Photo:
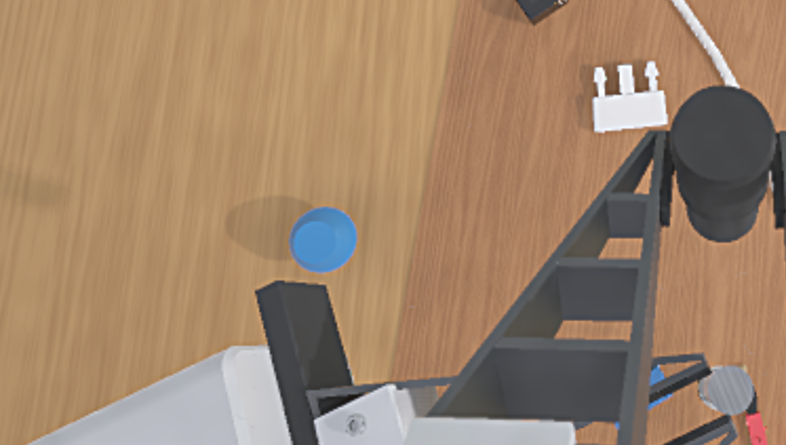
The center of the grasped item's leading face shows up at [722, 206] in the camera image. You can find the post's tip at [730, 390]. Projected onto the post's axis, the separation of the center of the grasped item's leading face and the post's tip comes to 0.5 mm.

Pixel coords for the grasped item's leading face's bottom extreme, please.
[723, 243]
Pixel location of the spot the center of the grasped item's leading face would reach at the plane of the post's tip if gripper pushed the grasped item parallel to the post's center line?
[722, 207]
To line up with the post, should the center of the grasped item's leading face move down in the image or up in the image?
Down
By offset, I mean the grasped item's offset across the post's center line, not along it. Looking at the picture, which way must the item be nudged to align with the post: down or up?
Down
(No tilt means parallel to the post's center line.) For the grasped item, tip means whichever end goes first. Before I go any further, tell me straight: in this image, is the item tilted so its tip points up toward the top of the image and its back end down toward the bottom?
No
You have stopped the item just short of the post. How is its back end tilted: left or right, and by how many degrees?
Left, 2°
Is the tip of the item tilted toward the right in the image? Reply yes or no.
yes
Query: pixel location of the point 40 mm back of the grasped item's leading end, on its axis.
[722, 147]
